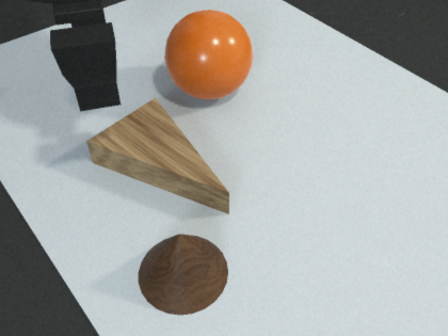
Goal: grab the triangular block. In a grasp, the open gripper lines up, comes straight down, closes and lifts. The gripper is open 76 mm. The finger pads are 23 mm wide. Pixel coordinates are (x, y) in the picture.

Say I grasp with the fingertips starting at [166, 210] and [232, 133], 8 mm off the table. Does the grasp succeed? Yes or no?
Yes
